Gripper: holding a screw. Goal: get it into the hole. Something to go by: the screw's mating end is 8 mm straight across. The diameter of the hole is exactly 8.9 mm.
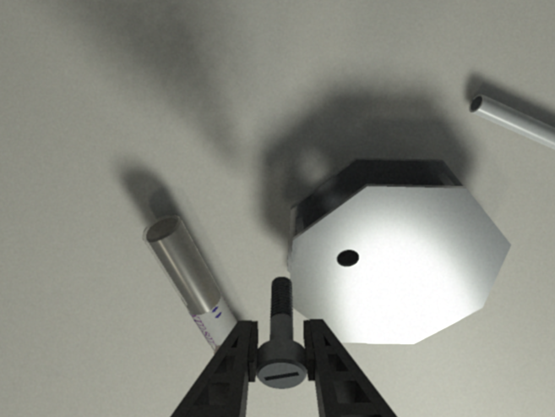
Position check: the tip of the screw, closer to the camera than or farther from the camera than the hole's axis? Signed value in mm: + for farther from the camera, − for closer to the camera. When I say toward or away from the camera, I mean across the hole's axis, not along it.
1.3
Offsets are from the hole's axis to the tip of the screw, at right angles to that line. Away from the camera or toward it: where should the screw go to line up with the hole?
Toward it
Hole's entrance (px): [348, 258]
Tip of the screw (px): [281, 283]
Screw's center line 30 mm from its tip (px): [281, 356]
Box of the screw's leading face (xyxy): [271, 276, 291, 290]
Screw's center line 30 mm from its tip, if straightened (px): [283, 355]
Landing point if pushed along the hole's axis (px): [281, 268]
